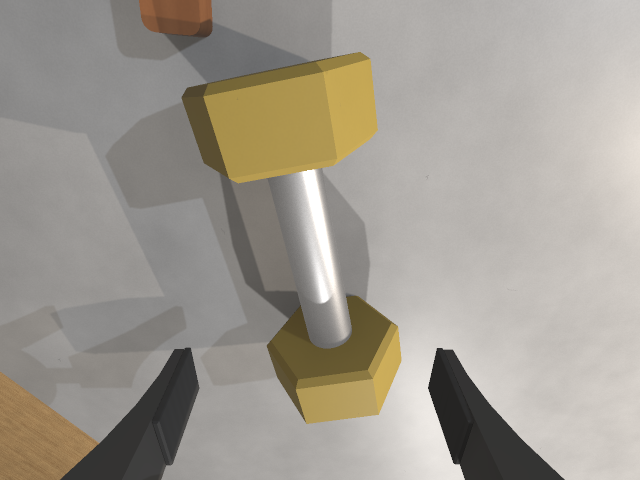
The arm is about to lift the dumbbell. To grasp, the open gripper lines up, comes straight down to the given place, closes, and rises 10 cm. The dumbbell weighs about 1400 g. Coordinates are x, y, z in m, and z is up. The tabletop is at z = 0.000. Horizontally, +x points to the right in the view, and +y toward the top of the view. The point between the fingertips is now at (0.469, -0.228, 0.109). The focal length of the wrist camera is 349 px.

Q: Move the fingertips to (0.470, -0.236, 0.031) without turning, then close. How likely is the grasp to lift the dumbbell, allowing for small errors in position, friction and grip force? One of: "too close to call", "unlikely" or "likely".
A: too close to call

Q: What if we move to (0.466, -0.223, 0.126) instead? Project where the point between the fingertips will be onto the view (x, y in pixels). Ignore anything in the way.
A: (299, 408)

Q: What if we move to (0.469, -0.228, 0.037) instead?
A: (315, 244)

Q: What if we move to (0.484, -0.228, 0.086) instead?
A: (357, 314)

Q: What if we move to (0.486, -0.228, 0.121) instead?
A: (380, 403)
